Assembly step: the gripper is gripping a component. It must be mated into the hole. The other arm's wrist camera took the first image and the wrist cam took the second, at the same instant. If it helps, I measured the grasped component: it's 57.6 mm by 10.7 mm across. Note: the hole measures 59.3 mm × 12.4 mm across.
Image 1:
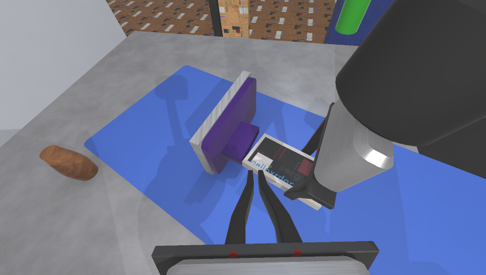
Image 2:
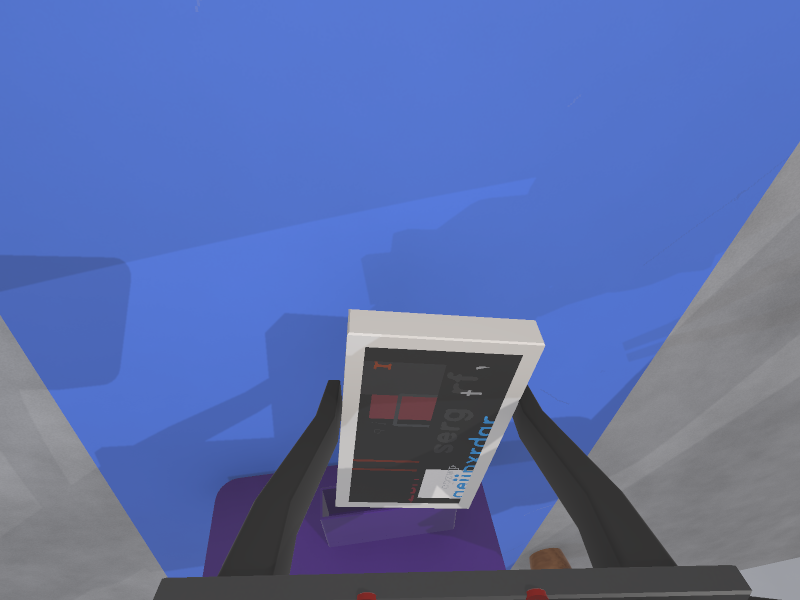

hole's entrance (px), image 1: (251, 145)
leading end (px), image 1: (253, 148)
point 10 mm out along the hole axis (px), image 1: (257, 147)
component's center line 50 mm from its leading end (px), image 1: (286, 166)
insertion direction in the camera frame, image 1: [-0.90, -0.34, 0.28]
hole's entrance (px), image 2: (388, 494)
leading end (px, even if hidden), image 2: (402, 496)
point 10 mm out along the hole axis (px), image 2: (387, 483)
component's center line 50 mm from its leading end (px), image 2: (419, 430)
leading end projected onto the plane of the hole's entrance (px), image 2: (402, 503)
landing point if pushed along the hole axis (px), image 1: (249, 146)
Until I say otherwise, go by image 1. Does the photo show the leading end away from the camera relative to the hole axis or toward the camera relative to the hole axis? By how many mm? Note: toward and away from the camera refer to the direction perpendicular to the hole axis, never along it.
toward, 7 mm
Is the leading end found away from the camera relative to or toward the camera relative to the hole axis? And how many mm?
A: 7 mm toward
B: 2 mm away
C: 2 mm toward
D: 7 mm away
A
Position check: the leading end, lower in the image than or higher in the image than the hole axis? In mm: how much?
lower, 3 mm
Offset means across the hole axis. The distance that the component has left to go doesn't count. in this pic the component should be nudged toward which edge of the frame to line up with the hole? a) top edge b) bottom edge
a
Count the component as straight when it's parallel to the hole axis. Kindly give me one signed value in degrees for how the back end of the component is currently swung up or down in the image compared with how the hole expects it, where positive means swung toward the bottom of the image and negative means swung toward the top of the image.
+7°
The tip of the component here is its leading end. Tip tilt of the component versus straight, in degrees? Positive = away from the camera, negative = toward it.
+4°
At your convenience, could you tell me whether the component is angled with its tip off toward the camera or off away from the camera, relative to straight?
Away
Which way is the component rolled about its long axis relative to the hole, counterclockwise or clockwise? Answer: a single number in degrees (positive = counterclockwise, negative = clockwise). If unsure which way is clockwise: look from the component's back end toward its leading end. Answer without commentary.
-5
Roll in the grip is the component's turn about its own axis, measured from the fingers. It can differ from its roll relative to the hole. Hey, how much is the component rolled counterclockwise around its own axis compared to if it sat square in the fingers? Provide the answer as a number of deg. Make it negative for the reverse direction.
1
